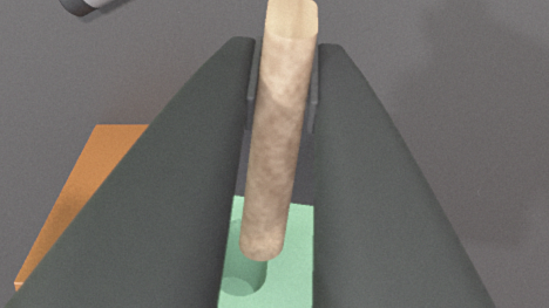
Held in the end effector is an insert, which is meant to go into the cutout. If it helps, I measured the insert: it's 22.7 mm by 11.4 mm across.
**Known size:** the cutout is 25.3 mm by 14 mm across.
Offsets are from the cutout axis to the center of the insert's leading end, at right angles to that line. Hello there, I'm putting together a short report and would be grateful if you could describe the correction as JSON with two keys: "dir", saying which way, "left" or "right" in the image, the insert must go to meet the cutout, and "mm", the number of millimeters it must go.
{"dir": "left", "mm": 3.6}
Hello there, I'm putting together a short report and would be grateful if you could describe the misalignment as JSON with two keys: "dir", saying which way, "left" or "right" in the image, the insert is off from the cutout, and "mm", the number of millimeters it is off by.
{"dir": "right", "mm": 3.6}
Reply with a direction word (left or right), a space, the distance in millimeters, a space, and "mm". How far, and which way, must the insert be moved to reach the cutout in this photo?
left 3.6 mm
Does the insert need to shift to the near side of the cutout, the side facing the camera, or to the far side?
near
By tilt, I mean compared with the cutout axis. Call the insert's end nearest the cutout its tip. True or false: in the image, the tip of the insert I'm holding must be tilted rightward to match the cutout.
False
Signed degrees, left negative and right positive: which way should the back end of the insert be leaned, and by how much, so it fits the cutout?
+4.4°
